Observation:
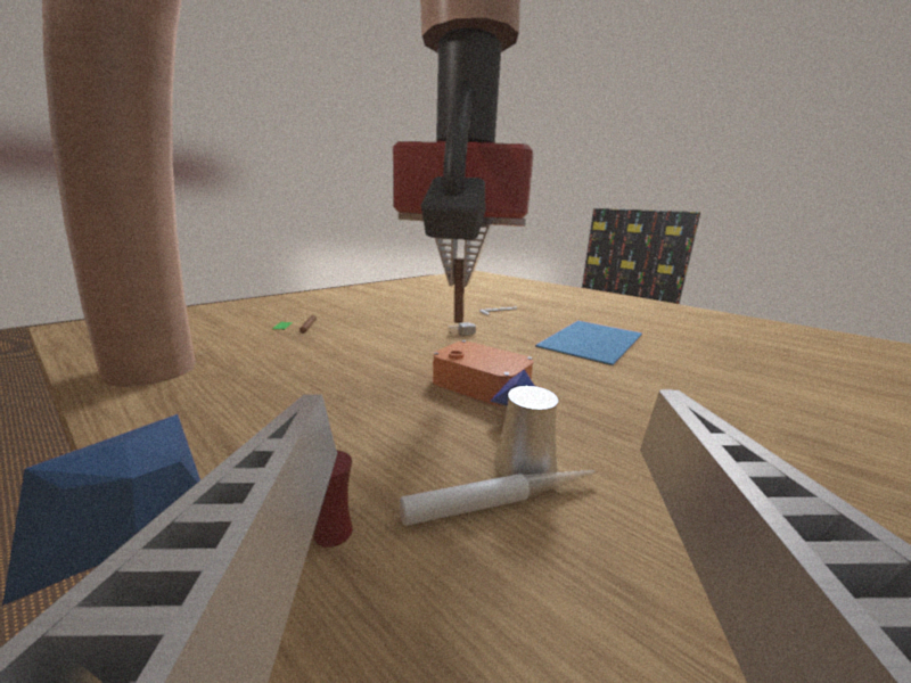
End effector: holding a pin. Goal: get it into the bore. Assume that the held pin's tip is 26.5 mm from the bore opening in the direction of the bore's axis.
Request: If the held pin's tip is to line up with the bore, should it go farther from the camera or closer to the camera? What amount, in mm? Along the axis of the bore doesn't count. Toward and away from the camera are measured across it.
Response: Unclear from this view: probably between 10.0 mm closer and 2.0 mm farther. A closer look or another angle would help.
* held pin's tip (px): (458, 322)
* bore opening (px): (456, 352)
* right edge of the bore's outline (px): (462, 352)
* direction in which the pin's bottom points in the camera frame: [-0.02, 0.93, 0.36]
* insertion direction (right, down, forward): [-0.05, 0.94, 0.33]
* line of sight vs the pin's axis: 72°
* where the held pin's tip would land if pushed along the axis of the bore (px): (457, 350)
